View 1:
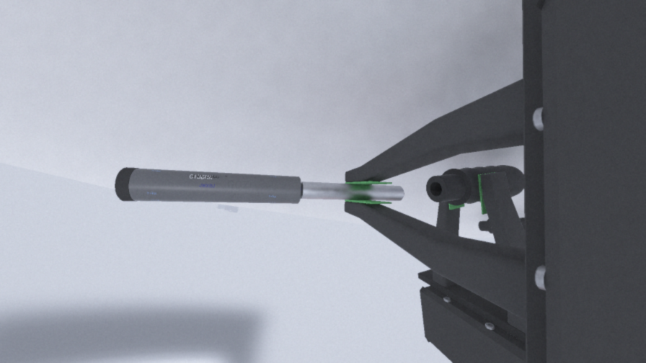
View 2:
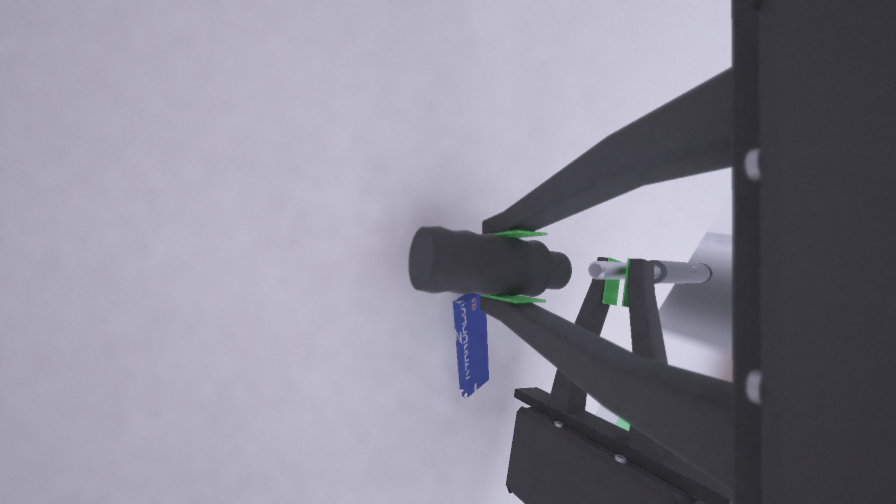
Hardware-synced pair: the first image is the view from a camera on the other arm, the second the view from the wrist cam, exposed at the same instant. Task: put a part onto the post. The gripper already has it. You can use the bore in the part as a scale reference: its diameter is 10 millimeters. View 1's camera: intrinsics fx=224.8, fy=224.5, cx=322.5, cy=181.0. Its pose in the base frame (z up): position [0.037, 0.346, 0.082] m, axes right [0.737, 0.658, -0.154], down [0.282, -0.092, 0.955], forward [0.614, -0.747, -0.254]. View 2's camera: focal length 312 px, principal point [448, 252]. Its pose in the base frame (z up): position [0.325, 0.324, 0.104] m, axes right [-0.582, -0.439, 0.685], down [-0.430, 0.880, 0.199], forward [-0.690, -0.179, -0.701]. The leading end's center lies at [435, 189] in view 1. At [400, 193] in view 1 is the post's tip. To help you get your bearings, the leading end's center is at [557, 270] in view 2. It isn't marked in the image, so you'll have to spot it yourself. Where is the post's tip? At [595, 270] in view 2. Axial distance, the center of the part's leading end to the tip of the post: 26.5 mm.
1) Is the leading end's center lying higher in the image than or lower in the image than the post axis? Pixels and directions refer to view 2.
lower
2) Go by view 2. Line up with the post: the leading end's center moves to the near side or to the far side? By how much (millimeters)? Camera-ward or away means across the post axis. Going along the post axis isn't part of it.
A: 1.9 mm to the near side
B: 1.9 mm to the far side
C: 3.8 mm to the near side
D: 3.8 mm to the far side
C
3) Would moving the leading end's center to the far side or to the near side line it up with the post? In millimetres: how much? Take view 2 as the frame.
near side, 3.8 mm
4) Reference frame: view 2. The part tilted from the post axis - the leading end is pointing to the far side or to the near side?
near side
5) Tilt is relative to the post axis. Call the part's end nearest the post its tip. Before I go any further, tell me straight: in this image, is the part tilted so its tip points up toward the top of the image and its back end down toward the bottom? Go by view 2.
No
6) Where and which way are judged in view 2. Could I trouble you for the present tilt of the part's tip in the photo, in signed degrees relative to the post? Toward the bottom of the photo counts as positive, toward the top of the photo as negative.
+3°
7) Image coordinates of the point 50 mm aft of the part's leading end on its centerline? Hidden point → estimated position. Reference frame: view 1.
[488, 183]
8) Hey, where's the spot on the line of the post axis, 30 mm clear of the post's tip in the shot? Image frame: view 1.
[438, 194]
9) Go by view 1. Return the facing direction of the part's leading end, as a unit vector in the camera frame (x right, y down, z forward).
[-0.94, 0.08, -0.32]
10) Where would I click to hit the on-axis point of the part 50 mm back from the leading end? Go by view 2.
[468, 262]
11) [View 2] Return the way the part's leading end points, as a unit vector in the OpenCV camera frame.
[0.88, 0.09, 0.46]
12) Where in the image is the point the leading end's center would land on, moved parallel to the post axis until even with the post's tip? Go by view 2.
[588, 271]
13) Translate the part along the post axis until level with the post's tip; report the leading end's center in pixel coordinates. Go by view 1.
[401, 187]
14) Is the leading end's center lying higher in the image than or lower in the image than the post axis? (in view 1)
higher
